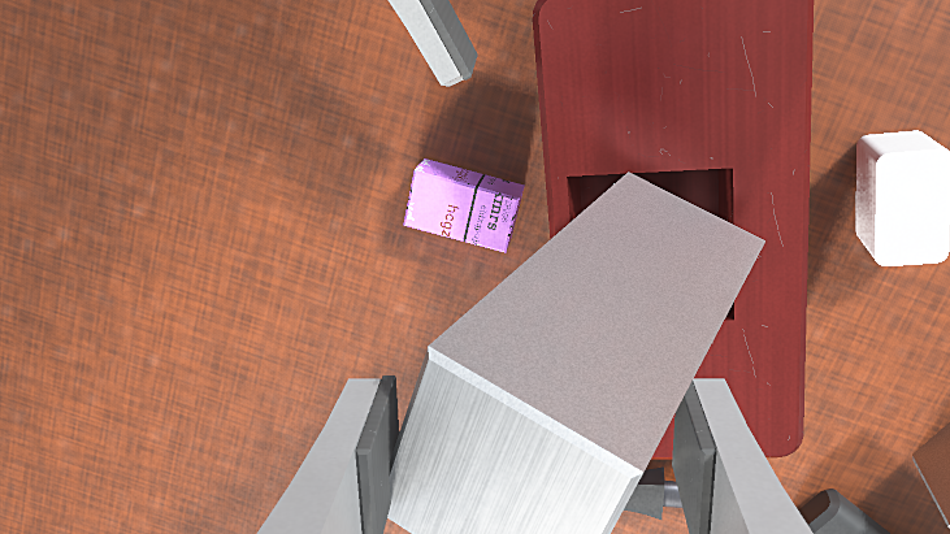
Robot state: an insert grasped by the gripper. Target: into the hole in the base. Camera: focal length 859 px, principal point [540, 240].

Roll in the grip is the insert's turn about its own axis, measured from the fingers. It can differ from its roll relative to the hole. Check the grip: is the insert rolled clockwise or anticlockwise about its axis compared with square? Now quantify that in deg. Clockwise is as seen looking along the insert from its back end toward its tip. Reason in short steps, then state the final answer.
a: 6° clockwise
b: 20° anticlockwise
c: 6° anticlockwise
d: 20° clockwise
Across its tip, its midline runs from [607, 234] to [729, 297]
Square in the fingers, that would run from [603, 254] to [735, 276]
So it's rolled about 20° clockwise
Answer: d
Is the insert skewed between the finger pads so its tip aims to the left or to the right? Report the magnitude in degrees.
24° right
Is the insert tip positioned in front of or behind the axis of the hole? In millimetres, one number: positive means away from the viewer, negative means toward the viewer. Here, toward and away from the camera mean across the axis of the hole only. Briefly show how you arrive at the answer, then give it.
Tip at [667, 265], hole at [652, 249]
Gap along the axis ≈ 7.8 mm
Pushed straight in, it lands at [666, 253]
Its miss has a component of 4.7 px away from the viewer
Scale that way ≈ 4.02 px/mm
Offset = 4.7 / 4.02 = 1.2 mm
Answer: 1.2
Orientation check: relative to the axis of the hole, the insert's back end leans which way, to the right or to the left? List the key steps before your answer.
Tip at [667, 265]
50 mm back along its center line: [588, 370]
If it were straight, that would be at [678, 372]
The difference has a component of 90.7 px to the left
At about 5.82 px/mm, that's 90.7 / 5.82 = 15.6 mm
Its back end leans asin(15.6 / 50) = 18° that way, so its tip points to the right
Answer: Left
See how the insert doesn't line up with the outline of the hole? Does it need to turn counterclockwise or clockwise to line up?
counterclockwise
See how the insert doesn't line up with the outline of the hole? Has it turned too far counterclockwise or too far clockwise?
clockwise
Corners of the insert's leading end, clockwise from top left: [632, 176], [760, 241], [701, 350], [585, 287]
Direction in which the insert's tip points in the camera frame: [0.40, -0.34, 0.85]
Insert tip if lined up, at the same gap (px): [652, 261]
